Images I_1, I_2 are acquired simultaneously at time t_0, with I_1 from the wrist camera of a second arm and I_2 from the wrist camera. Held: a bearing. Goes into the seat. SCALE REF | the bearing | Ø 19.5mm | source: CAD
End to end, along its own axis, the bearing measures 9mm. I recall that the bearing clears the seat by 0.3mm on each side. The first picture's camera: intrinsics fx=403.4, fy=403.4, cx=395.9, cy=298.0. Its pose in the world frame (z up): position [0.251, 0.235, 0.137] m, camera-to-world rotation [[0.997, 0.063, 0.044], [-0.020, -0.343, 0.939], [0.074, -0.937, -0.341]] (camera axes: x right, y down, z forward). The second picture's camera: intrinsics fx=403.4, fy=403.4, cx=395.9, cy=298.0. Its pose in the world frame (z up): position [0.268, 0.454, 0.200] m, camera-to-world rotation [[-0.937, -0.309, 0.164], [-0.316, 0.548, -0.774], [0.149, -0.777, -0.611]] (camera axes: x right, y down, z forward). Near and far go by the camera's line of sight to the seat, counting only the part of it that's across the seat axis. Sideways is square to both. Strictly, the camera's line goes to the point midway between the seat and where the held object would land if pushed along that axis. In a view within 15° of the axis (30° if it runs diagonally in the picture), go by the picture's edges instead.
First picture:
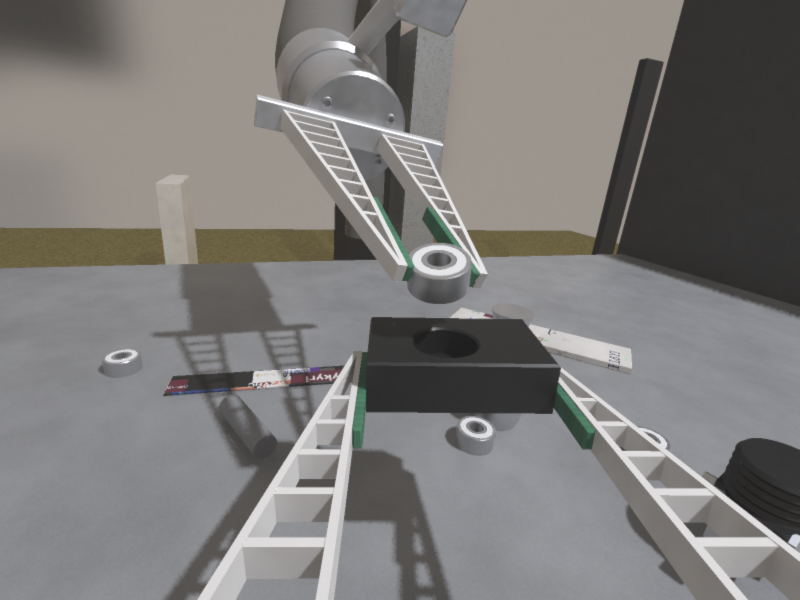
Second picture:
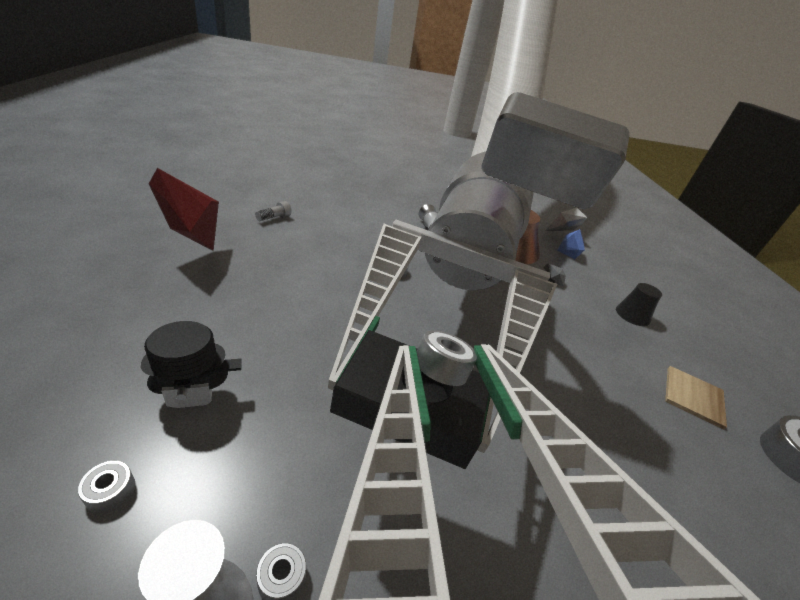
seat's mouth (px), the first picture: [445, 341]
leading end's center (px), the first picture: [438, 284]
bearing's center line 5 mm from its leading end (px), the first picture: [438, 271]
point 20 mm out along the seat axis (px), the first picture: [449, 279]
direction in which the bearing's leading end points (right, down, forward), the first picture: [0.04, 0.77, 0.63]
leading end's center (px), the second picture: [440, 367]
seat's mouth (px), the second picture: [428, 379]
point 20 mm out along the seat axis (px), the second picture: [442, 343]
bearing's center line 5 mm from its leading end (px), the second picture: [446, 355]
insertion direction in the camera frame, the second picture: [-0.20, 0.76, 0.62]
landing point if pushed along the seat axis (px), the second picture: [428, 396]
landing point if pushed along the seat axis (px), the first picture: [435, 330]
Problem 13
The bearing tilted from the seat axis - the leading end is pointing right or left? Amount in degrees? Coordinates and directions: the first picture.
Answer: right, 1°
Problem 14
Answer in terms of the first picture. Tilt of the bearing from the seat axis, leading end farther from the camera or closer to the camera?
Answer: farther
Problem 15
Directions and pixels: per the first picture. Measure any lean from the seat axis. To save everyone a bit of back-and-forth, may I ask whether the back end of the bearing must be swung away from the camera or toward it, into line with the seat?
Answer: Away
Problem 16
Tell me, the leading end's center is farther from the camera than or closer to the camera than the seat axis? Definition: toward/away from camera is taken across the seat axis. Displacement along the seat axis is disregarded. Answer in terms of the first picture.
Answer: farther
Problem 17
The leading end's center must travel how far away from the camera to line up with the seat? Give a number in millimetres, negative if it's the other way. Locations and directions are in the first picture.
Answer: -7.3
